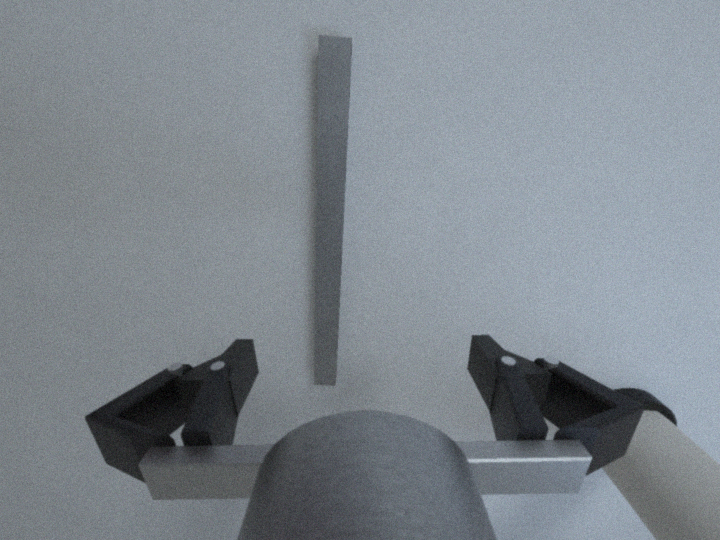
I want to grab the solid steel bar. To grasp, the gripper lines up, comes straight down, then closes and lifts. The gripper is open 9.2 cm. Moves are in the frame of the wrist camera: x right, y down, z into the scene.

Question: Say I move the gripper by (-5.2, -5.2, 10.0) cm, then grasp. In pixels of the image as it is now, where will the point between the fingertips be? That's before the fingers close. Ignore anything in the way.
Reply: (293, 249)

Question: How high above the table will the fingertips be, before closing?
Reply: 1.0 cm

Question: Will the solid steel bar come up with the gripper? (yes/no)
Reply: yes

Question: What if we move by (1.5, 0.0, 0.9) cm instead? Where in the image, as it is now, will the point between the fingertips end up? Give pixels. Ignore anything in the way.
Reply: (394, 348)
